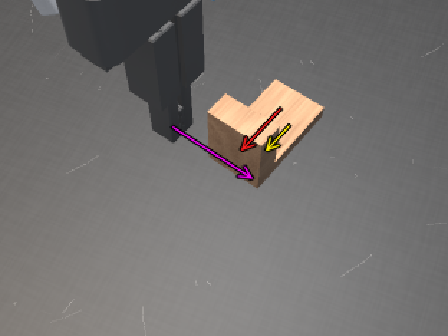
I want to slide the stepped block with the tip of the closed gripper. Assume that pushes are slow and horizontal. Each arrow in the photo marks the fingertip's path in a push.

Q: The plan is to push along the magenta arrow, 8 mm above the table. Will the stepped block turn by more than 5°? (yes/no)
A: yes

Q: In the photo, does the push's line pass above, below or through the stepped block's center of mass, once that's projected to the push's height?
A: Below it

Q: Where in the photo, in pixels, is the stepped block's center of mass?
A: [255, 134]

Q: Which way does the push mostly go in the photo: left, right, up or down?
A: right
